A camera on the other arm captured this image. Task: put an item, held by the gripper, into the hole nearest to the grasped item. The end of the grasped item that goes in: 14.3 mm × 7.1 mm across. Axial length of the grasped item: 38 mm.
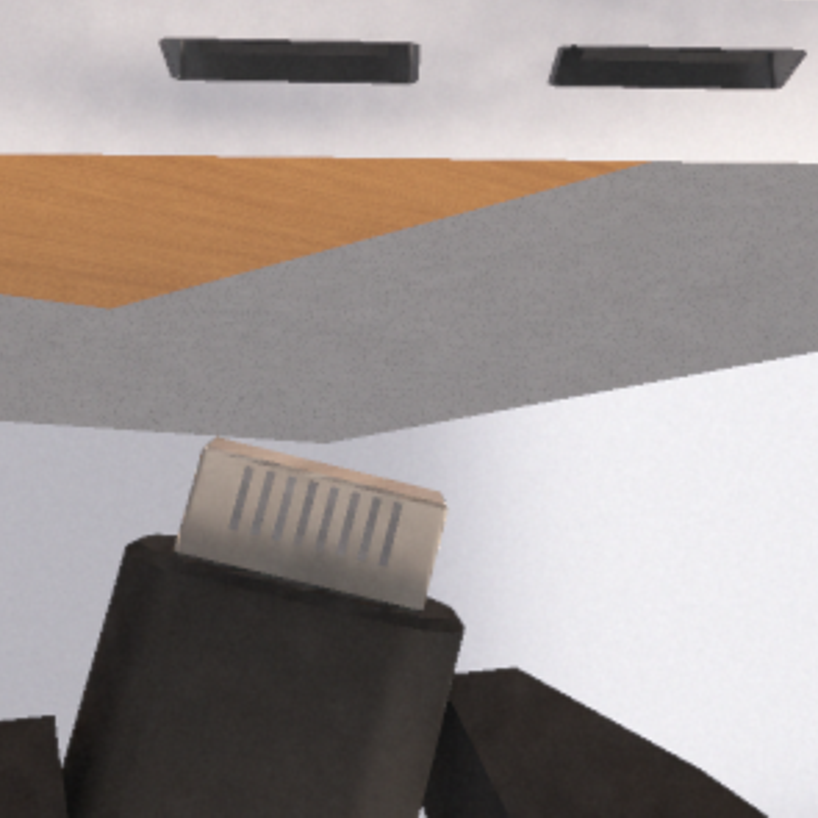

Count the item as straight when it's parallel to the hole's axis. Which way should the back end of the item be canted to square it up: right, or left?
It should be canted right.
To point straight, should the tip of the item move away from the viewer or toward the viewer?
away
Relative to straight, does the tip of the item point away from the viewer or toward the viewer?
toward
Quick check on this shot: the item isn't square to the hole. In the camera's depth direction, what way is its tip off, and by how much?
Toward the camera, 11.2°
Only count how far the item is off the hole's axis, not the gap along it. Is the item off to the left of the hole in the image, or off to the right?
It's off to the right.
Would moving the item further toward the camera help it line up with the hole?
Yes
